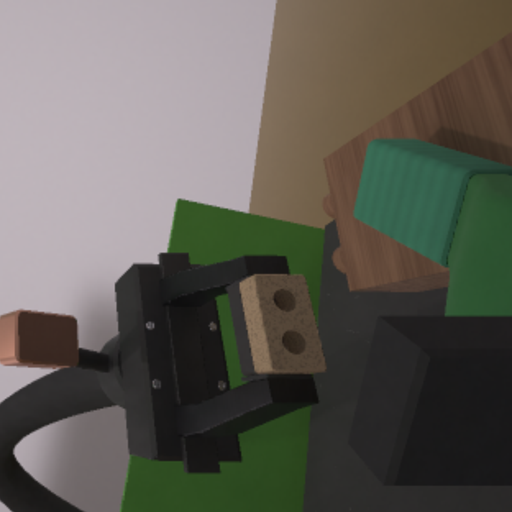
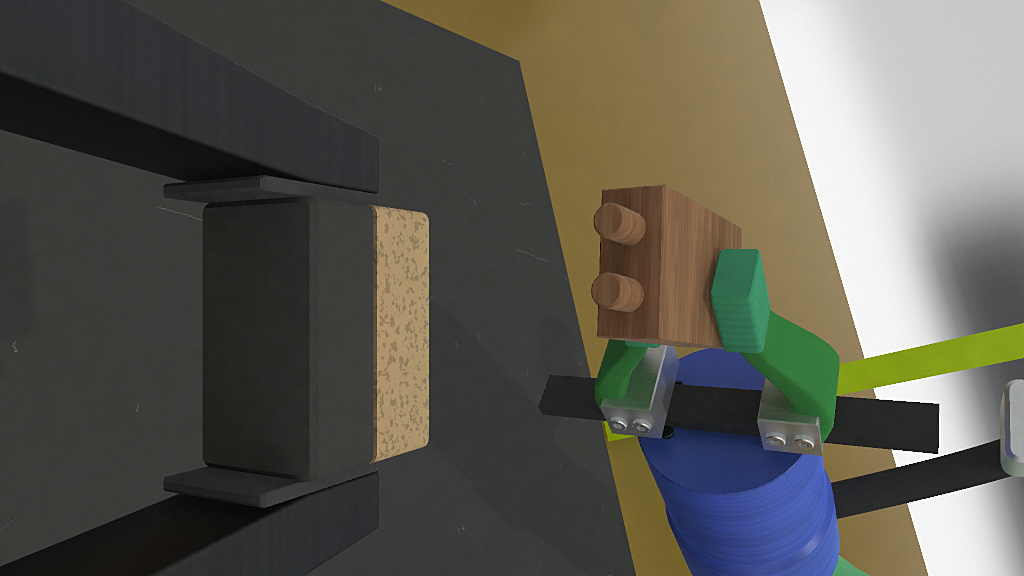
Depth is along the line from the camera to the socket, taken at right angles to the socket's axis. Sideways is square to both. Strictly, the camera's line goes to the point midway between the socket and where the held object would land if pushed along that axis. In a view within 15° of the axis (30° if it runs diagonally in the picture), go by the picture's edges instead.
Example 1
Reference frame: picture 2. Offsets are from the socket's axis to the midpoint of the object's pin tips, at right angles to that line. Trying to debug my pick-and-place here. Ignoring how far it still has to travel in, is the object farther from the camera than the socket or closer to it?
Closer
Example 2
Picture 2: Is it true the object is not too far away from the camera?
Yes
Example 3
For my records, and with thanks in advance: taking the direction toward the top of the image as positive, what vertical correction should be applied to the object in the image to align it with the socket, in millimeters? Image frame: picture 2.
-14.4 mm
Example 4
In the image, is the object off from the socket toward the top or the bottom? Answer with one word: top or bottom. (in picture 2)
top
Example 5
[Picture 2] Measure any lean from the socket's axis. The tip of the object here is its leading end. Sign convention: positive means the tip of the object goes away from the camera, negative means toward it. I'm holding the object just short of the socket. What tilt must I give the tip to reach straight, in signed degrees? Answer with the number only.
-4.4
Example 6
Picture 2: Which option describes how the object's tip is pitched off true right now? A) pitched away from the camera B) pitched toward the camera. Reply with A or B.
A
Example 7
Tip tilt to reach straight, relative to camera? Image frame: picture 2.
4.4° toward the camera.
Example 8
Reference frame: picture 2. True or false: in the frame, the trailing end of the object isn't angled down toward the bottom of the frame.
False
